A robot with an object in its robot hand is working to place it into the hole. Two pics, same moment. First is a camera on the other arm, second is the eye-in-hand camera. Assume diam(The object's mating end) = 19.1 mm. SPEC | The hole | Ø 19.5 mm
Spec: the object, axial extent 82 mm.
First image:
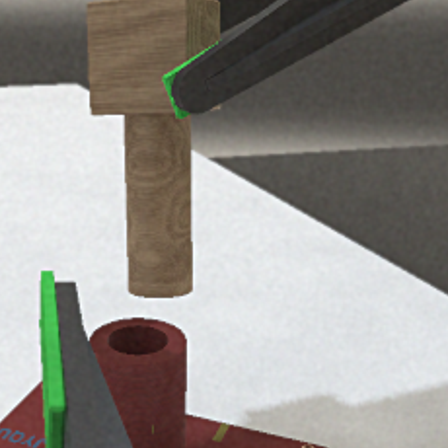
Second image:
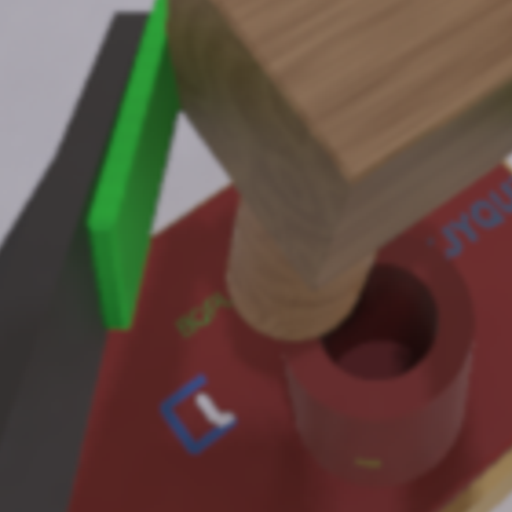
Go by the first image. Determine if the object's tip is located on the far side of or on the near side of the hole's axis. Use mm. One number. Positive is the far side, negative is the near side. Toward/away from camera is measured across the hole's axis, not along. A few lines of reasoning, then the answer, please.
The first image: tip at x=160, y=290, hole at x=137, y=339
The second image: tip at x=294, y=273, hole at x=377, y=320
Let g be the gap along the axis, d the offset away from the first image's camera, and s the offset to the right in the first image
s ≈ 7.0 mm
In the first image it looks 14.6 mm out along the axis: 0.88 g + 0.48 d - 0.01 s = 14.6
In the second image it looks -11.8 mm across the axis (right is positive): 0.86 d - 0.52 s = -11.8
Solving: g = 21.8 mm, d = -9.5 mm
=> -9.5
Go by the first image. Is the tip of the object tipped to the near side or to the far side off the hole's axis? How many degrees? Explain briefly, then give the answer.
If it were straight, the object would be seen about 65° from end-on
It's seen about 76° from end-on
Its back end leans 76 - 65 = 11° to the far side, so its tip points to the near side
=> 11° to the near side
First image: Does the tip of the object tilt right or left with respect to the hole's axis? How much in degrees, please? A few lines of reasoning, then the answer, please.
Tip at x=160, y=290
50 mm back along its center line: x=157, y=119
If it were straight, that would be at x=159, y=123
The difference has a component of 1.5 px left
At about 3.63 px/mm, that's 1.5 / 3.63 = 0.4 mm
Its back end leans asin(0.4 / 50) = 0° that way
=> 0°
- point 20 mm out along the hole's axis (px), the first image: x=136, y=282
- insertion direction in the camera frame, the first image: [0.05, 0.93, 0.38]
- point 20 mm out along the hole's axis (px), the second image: x=376, y=268
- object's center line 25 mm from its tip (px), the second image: x=314, y=210
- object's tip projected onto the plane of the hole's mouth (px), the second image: x=302, y=330
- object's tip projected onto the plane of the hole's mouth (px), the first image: x=160, y=354
